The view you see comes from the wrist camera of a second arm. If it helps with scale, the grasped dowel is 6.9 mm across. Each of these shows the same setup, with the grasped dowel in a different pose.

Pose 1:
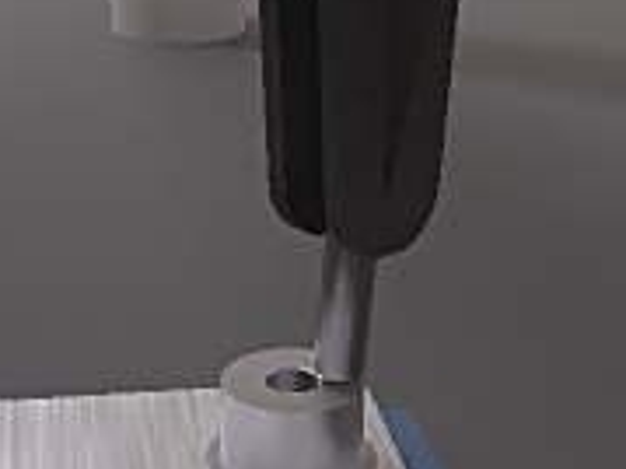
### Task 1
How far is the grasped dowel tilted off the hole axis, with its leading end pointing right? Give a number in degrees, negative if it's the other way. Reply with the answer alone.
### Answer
-4
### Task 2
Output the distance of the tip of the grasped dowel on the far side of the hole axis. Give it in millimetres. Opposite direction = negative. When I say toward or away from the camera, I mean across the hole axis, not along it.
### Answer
1
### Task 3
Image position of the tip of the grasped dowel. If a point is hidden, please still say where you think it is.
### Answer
(338, 373)
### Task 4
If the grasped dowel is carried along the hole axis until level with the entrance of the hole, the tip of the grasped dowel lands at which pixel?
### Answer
(338, 378)

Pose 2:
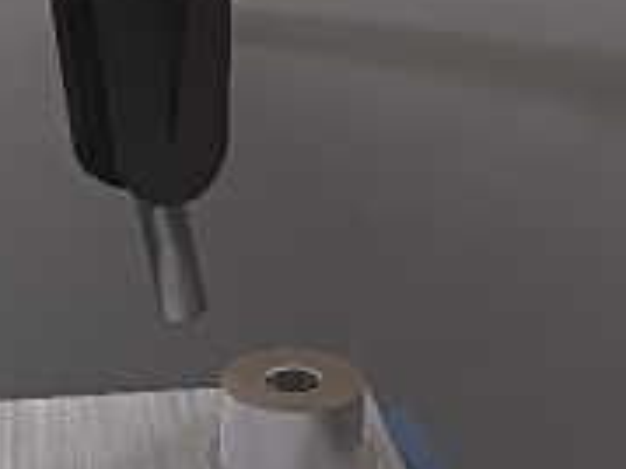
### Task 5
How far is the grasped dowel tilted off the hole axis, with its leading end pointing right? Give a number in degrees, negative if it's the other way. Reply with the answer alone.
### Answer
11
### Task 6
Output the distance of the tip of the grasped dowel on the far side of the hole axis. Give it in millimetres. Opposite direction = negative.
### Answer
20
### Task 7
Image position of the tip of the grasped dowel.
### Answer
(185, 314)
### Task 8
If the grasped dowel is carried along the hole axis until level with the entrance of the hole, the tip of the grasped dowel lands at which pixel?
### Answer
(185, 318)
